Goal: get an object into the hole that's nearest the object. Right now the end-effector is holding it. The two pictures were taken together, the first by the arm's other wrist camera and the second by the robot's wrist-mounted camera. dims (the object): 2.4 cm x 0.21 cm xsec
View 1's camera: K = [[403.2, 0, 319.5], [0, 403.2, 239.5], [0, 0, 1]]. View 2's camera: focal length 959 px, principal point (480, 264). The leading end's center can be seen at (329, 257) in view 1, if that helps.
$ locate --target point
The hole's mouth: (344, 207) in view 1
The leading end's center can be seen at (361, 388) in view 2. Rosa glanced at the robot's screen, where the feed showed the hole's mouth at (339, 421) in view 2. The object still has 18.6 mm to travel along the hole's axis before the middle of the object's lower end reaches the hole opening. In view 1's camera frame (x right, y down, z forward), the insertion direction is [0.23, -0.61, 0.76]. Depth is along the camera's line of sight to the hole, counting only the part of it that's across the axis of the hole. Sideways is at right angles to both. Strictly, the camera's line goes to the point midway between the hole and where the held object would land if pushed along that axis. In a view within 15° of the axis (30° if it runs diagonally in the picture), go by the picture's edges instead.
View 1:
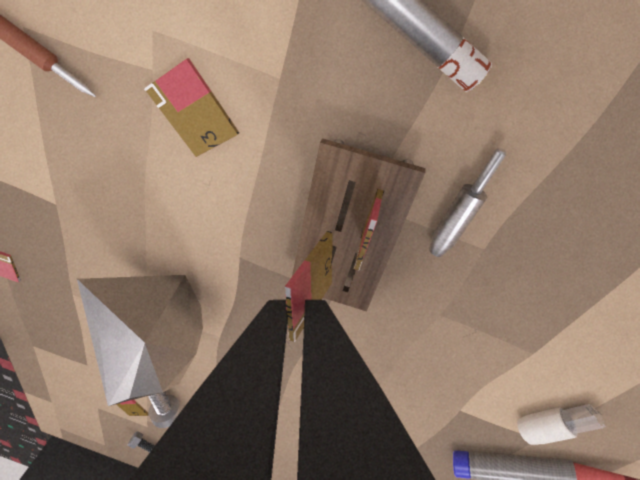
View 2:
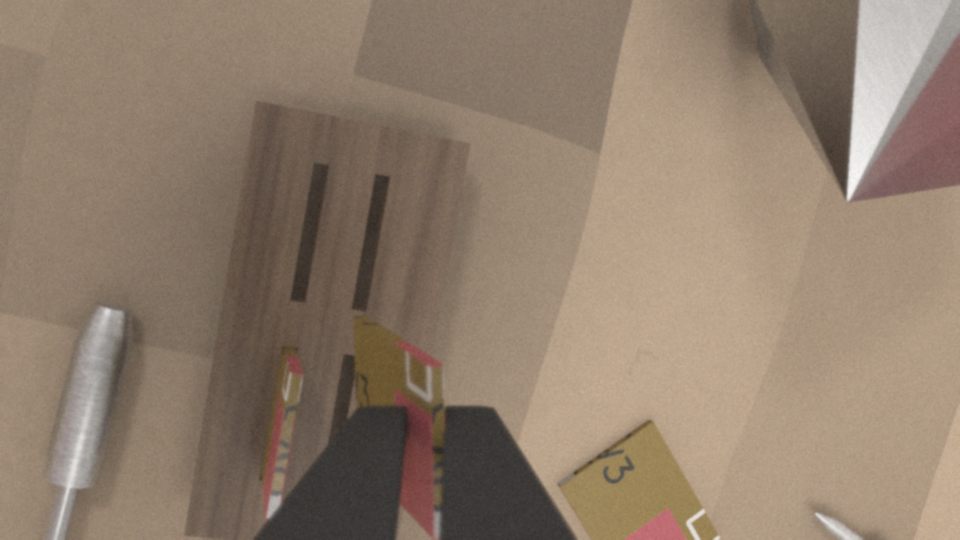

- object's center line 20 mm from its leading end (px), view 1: (306, 291)
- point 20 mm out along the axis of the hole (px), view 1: (334, 238)
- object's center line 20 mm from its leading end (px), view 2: (406, 425)
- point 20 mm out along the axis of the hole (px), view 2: (352, 455)
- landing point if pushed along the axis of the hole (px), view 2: (348, 363)
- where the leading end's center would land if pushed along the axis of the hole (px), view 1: (339, 228)

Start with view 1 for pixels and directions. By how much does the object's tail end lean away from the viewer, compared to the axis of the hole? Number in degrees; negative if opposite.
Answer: 0

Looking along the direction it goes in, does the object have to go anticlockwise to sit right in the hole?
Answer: No

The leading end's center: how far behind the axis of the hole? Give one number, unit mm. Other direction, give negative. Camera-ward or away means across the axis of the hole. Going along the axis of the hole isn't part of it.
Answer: 10.7

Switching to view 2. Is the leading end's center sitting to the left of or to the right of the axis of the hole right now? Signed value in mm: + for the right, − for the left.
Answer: 5.7
